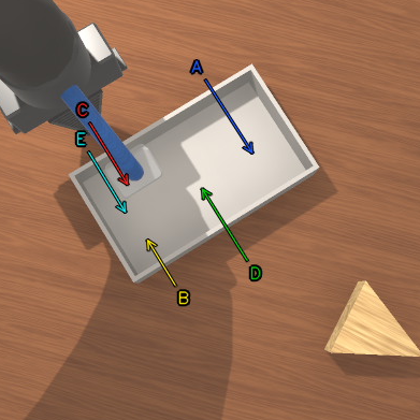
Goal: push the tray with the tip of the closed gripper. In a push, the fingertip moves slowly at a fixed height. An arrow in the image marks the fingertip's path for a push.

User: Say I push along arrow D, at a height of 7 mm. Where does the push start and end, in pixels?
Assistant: From (247, 260) to (202, 189)

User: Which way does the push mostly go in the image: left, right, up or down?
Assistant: up

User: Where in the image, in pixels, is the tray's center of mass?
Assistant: (195, 176)

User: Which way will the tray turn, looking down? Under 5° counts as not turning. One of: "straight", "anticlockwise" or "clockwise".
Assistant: straight
